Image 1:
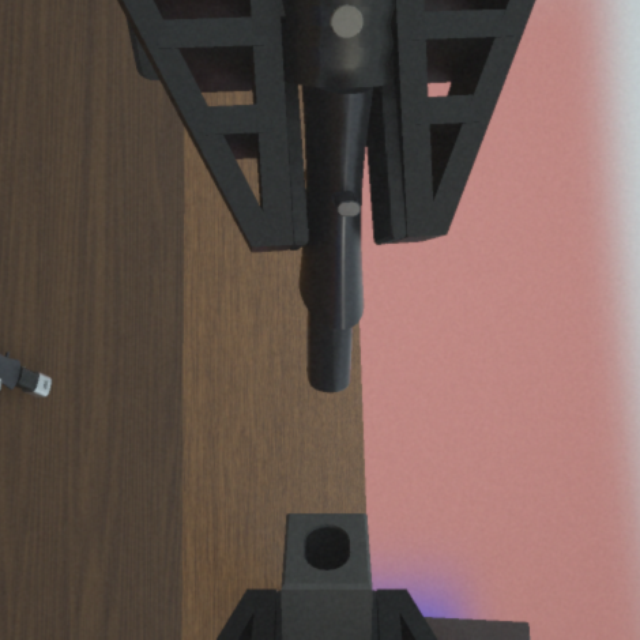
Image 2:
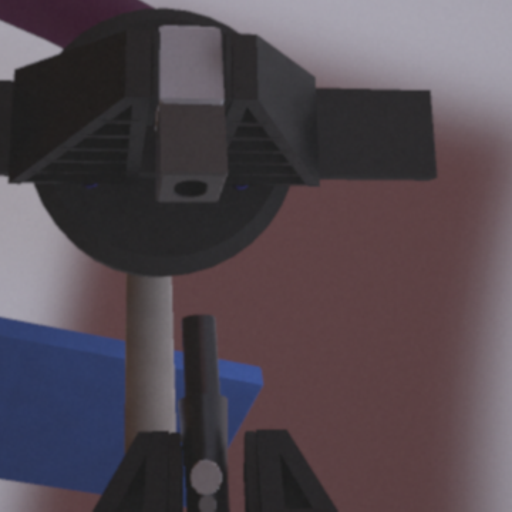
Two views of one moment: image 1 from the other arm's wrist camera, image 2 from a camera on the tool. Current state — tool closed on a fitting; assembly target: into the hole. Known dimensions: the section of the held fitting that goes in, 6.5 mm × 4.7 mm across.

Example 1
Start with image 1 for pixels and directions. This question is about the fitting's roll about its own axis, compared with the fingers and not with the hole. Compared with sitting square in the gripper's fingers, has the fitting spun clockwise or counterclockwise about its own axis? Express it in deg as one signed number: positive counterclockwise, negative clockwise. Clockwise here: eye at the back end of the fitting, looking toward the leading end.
0.0

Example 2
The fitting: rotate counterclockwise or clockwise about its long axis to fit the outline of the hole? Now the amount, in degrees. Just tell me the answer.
clockwise, 7.1 degrees

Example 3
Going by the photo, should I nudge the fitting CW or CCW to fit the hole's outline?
Nudge it 7.1° CW.

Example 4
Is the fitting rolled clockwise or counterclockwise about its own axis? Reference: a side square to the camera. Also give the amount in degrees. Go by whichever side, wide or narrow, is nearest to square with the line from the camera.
counterclockwise, 8.0 degrees

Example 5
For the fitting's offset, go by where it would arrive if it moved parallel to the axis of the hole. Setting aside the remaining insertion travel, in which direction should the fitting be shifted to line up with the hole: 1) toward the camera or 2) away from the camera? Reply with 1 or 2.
1

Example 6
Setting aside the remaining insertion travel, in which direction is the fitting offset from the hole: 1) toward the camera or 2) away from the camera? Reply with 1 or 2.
2

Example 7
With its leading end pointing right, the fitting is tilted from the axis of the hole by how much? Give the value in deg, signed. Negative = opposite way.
-1.2

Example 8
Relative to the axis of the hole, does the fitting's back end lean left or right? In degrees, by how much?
right, 1.2 degrees
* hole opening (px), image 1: [326, 546]
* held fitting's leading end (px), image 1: [328, 377]
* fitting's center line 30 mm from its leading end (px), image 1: [334, 113]
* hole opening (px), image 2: [190, 189]
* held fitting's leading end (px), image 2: [198, 319]
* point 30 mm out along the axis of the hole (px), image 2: [196, 395]
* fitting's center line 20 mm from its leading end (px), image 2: [206, 480]
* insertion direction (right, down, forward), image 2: [-0.03, -0.88, 0.48]
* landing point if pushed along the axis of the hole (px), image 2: [194, 180]
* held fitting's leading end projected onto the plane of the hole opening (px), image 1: [328, 524]
